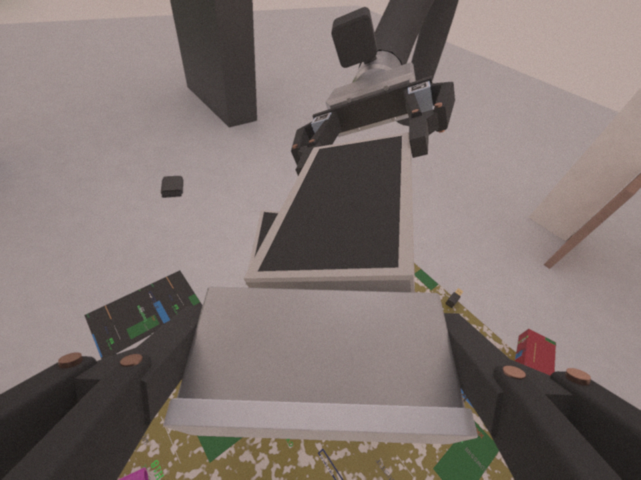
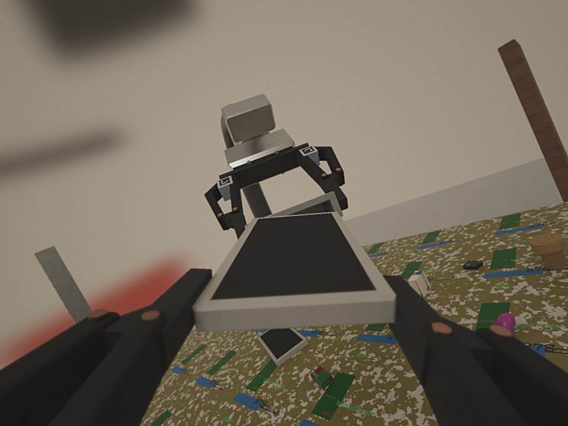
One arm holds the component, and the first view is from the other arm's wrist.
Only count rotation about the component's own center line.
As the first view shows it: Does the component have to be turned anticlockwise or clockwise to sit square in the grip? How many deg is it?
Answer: anticlockwise, 6 degrees
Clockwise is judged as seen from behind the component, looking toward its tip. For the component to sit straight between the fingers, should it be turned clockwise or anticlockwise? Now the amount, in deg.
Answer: clockwise, 6 degrees
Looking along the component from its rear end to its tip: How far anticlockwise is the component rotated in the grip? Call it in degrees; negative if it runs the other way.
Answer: 6
